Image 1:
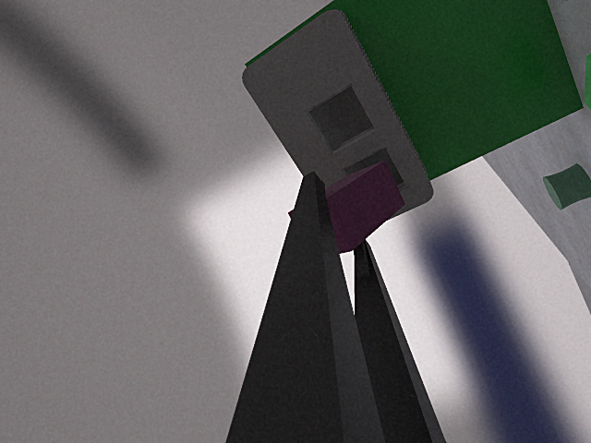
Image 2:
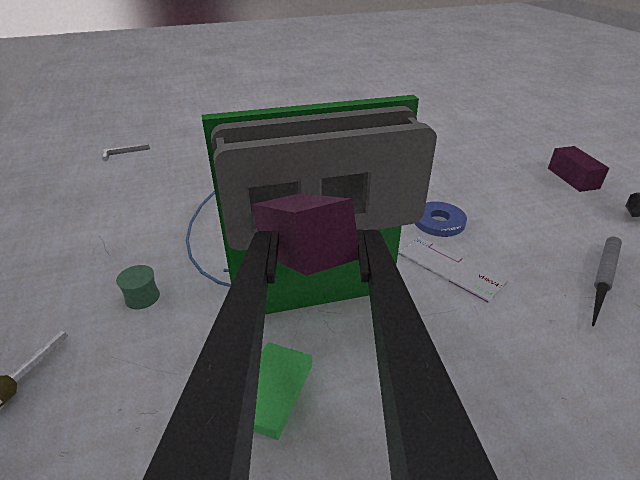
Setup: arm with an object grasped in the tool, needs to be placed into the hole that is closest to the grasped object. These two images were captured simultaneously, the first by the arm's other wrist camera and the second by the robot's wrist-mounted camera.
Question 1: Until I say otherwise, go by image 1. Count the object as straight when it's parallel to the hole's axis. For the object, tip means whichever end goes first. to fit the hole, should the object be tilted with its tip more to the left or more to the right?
left
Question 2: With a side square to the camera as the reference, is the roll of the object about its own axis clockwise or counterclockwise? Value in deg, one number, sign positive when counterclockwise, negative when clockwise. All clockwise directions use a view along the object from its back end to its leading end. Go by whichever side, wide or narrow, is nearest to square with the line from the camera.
-14
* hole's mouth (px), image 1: (374, 178)
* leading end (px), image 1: (375, 189)
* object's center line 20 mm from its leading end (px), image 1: (351, 207)
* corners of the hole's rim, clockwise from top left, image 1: (343, 170), (385, 148), (406, 186), (365, 205)
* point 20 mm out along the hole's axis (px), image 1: (376, 196)
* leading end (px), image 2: (280, 223)
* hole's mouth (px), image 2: (275, 207)
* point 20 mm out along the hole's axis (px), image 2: (284, 234)
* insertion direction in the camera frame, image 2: [-0.24, -0.59, 0.77]
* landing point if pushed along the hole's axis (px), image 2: (275, 207)
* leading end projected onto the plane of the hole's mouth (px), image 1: (375, 178)
